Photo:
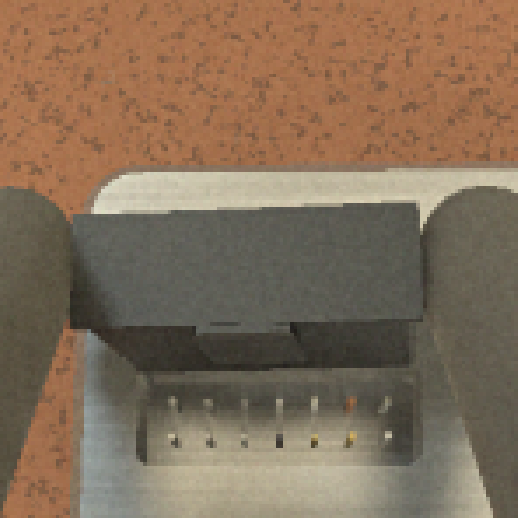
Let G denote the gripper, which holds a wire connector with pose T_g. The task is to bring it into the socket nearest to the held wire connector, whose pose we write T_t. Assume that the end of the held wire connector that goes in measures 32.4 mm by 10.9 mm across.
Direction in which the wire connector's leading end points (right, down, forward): [0.16, 0.37, 0.92]
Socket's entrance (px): [280, 417]
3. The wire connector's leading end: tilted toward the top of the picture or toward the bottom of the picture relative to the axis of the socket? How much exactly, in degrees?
0°
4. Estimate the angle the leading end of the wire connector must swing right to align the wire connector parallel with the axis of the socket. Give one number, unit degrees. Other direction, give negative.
-6
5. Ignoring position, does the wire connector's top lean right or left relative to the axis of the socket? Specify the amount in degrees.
6° left
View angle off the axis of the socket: 7°
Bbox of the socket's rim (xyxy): [136, 366, 423, 465]
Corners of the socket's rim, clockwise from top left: [138, 368], [421, 366], [423, 464], [136, 465]
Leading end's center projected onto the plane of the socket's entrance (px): [274, 327]
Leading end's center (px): [274, 324]
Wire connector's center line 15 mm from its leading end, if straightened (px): [273, 295]
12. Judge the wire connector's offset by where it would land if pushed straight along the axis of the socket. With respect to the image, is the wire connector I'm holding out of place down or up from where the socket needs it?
up
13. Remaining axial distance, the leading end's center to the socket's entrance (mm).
Hard to tell from nearly end-on: roughly 0 to 8 mm. A side view would help.
